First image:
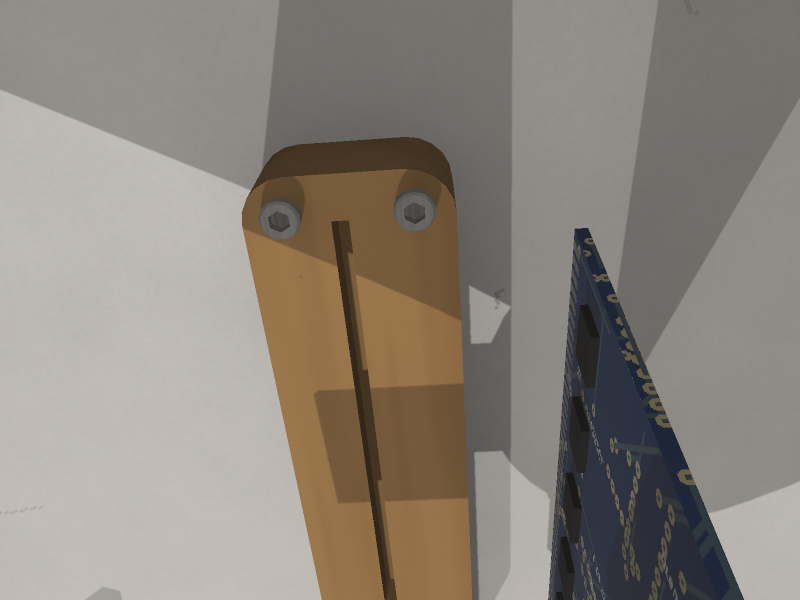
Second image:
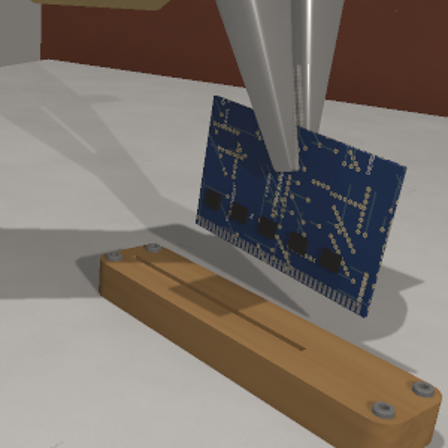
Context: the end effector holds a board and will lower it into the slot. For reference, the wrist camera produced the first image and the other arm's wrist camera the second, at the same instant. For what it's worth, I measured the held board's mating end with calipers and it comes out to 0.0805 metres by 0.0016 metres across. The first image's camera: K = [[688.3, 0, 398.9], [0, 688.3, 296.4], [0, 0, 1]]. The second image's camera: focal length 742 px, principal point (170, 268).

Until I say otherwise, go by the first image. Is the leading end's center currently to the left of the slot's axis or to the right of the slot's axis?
right

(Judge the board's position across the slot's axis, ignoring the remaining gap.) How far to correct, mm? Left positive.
30 mm

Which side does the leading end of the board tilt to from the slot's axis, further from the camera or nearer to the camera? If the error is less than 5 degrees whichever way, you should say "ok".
ok

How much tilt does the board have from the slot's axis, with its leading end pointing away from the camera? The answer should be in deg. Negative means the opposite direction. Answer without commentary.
-4
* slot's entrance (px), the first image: (370, 448)
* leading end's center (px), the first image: (563, 456)
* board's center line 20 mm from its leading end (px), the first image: (589, 572)
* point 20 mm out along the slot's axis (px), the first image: (362, 549)
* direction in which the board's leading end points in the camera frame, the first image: [0.02, -0.57, 0.82]
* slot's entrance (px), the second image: (208, 297)
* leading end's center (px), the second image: (272, 265)
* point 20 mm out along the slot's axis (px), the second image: (215, 240)
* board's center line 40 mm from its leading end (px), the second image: (294, 156)
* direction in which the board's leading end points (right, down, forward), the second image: [-0.12, 0.89, 0.44]
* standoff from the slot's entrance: 0.5 cm
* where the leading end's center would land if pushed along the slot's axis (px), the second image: (270, 277)
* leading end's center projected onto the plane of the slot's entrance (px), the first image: (558, 436)
